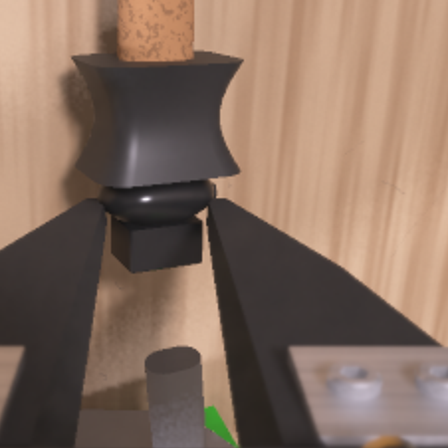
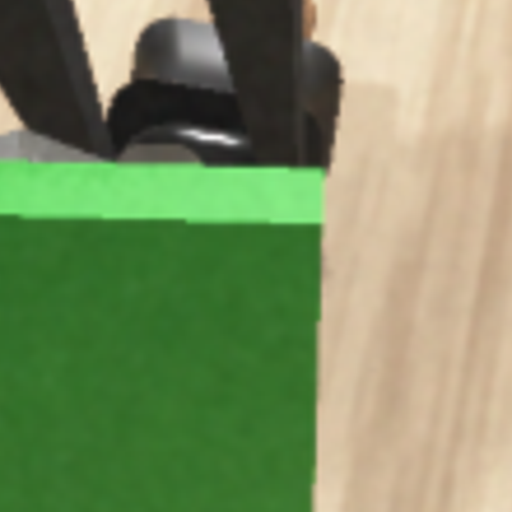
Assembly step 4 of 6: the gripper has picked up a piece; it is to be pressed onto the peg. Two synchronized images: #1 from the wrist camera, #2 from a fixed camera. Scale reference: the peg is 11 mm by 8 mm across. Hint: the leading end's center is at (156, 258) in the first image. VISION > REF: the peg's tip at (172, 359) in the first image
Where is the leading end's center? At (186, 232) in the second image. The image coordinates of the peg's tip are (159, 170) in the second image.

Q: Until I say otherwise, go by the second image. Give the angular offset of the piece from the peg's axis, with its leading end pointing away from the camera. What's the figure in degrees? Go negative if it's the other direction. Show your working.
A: Leading end at (186, 232)
30 mm back along its center line: (221, 136)
If it were straight, that would be at (197, 113)
The difference has a component of 20.1 px away from the camera
At about 6.27 px/mm, that's 20.1 / 6.27 = 3.2 mm
Its back end leans asin(3.2 / 30) = 6° that way, so its leading end points towards the camera
Final answer: -6

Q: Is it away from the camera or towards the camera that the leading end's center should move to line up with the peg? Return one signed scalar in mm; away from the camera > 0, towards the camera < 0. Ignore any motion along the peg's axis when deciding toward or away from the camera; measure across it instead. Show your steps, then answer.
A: The second image: leading end at (186, 232), peg at (159, 170)
The first image: leading end at (156, 258), peg at (172, 359)
Let g be the gap along the axis, d the offset away from the second image's camera, and s the offset to the right in the second image
s ≈ 4.2 mm
In the second image it looks -7.6 mm out along the axis: 0.53 g - 0.85 d + 0.01 s = -7.6
In the first image it looks 20.4 mm out along the axis: 0.82 g + 0.55 d + 0.19 s = 20.4
Solving: g = 12.6 mm, d = 16.8 mm
Final answer: -16.8

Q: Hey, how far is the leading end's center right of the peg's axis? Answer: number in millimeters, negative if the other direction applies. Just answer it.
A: 4.2

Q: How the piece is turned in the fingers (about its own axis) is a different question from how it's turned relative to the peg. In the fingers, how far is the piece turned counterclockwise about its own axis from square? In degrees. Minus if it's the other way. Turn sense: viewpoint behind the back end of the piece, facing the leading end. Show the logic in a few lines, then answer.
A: Across its leading end, its midline runs from (127, 222) to (245, 242)
Square in the fingers, that would run from (129, 242) to (243, 222)
So it's rolled about 22° counterclockwise
Final answer: 22

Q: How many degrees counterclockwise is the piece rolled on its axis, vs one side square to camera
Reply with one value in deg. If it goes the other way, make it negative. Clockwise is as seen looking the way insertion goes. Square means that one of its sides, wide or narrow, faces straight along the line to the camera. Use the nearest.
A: -11

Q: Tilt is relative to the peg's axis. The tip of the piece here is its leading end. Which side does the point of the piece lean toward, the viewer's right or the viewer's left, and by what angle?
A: The viewer's left, 7°

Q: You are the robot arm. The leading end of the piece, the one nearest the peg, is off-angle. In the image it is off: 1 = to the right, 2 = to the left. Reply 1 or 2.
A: 2

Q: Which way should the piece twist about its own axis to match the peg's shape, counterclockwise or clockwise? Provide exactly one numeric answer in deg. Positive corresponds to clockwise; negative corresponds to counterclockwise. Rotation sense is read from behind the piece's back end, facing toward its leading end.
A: 6

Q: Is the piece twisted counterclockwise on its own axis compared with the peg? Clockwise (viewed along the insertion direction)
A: yes
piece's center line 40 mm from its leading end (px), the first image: (156, 59)
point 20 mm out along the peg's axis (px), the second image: (167, 88)
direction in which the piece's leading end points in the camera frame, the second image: [-0.20, 0.47, -0.86]
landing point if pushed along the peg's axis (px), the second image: (181, 286)
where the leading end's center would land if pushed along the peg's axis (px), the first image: (160, 311)

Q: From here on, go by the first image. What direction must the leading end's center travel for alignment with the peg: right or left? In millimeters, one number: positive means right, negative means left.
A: 1.6

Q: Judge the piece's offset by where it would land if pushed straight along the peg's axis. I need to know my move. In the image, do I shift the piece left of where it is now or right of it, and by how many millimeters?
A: Right of it, 1.6 mm
